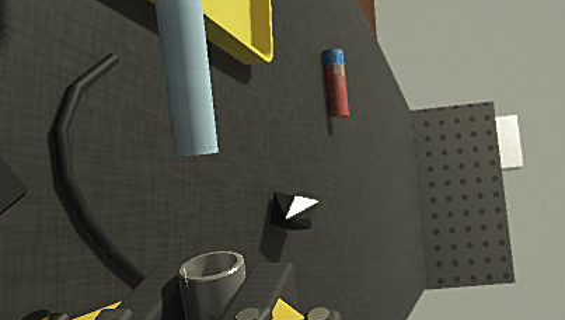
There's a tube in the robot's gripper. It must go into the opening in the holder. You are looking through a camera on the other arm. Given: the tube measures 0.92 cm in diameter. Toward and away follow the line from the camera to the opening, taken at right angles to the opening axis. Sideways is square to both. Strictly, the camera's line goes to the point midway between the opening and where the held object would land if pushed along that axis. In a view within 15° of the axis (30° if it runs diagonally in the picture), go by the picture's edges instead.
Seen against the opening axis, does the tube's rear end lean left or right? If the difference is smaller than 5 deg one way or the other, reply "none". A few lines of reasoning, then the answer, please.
Tip at (196, 153)
30 mm back along its center line: (181, 21)
If it were straight, that would be at (177, 18)
The difference has a component of 3.9 px right
At about 5.2 px/mm, that's 3.9 / 5.2 = 0.8 mm
Its rear end leans asin(0.8 / 30) = 2° that way, so its tip points left
Answer: none

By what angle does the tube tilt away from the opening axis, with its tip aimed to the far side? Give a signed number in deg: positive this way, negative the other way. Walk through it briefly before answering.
If it were straight, the tube would be seen about 77° from end-on
It's seen about 86° from end-on
Its rear end leans 86 - 77 = 9° to the far side, so its tip points to the near side
Answer: -9
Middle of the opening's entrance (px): (211, 264)
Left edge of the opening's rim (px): (183, 270)
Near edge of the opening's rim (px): (213, 275)
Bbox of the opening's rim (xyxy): [183, 252, 237, 277]
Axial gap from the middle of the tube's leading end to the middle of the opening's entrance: 27.8 mm
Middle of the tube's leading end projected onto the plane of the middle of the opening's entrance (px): (211, 261)
